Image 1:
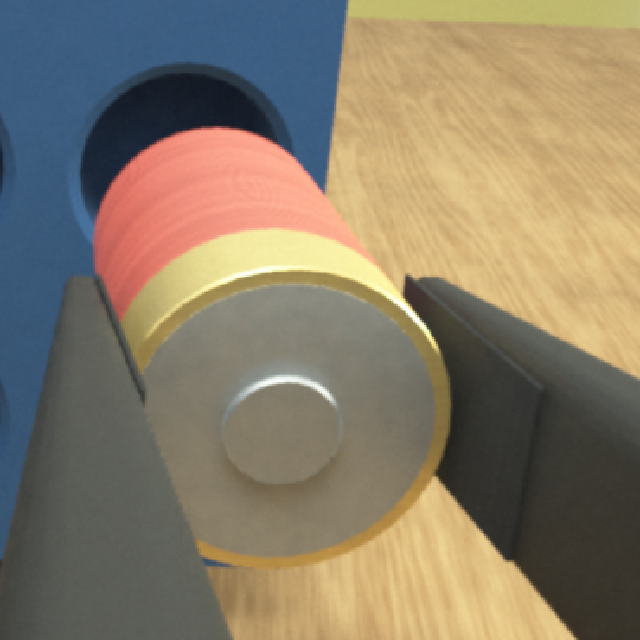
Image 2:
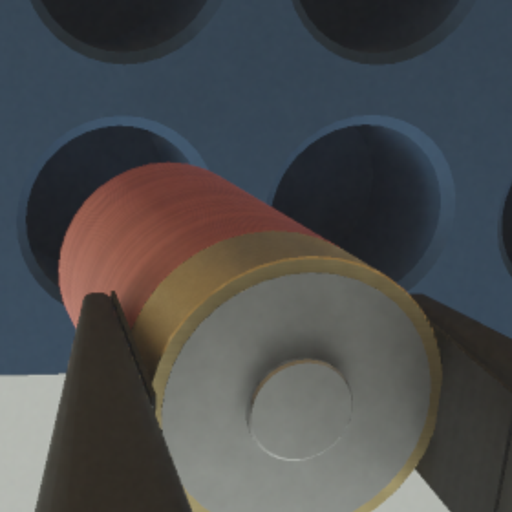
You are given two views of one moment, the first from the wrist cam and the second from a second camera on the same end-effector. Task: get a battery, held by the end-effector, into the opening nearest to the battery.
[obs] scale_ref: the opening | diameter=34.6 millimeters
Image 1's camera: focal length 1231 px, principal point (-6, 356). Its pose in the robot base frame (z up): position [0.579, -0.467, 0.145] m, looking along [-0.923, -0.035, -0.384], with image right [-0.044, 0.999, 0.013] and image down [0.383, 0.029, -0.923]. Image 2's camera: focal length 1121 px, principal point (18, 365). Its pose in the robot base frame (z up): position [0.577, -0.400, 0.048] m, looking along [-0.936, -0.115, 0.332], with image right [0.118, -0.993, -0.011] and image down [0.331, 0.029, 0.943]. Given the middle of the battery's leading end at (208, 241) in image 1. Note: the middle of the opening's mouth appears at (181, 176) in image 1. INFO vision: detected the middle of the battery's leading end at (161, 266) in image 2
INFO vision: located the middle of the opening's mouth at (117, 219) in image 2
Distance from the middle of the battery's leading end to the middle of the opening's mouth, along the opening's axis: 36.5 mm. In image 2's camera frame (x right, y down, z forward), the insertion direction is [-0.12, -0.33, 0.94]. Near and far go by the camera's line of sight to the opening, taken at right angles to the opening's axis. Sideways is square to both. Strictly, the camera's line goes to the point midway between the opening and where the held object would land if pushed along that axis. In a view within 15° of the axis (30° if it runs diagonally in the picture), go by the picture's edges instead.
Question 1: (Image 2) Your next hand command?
It's lined up and straight, so guide it straight in.
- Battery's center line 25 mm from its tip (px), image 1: (231, 301)
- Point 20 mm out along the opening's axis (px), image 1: (193, 208)
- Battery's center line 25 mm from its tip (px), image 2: (205, 311)
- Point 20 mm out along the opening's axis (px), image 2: (141, 244)
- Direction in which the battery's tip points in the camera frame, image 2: [-0.12, -0.33, 0.94]
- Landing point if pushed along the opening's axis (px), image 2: (115, 218)
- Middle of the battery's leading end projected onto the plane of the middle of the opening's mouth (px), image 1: (183, 178)
